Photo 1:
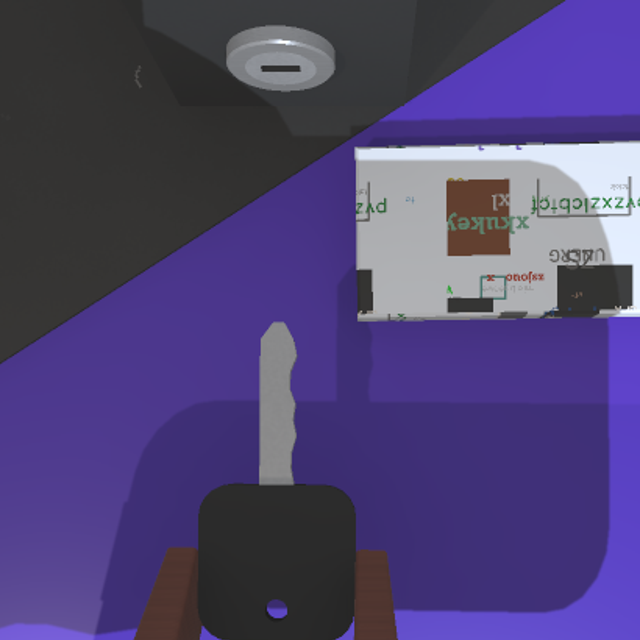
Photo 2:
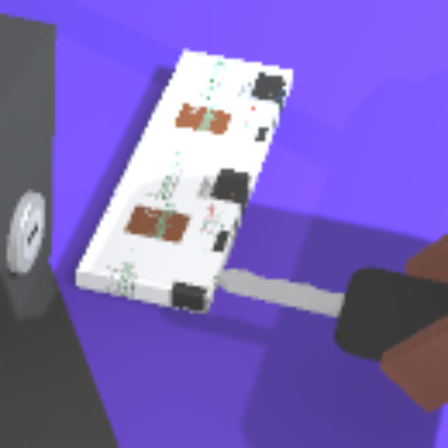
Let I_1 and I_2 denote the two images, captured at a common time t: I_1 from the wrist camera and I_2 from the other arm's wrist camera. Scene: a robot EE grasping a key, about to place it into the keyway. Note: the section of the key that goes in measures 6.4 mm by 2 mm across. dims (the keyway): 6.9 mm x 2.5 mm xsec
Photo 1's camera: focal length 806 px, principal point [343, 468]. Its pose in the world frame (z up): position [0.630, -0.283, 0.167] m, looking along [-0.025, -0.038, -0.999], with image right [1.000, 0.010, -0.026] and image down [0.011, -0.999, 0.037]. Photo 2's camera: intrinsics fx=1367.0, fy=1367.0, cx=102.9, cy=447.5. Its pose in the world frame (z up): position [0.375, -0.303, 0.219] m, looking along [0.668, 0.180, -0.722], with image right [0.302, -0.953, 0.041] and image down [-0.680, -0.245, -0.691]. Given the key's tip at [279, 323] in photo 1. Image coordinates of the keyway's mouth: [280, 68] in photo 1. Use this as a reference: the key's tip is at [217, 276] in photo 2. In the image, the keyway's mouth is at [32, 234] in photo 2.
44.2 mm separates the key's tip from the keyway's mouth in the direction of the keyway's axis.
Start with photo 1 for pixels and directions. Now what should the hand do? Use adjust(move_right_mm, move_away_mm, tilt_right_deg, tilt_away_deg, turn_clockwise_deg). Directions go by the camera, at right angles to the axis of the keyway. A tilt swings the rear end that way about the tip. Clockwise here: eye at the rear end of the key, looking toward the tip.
adjust(-0.1, 0.1, 0, 0, 0)
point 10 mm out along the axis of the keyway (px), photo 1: [280, 126]
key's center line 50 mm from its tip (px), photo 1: [277, 604]
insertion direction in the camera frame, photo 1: [0.01, -1.00, -0.04]
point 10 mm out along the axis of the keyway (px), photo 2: [73, 243]
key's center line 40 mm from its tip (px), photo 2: [393, 317]
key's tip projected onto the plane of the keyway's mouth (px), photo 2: [32, 233]
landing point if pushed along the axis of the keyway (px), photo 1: [281, 68]
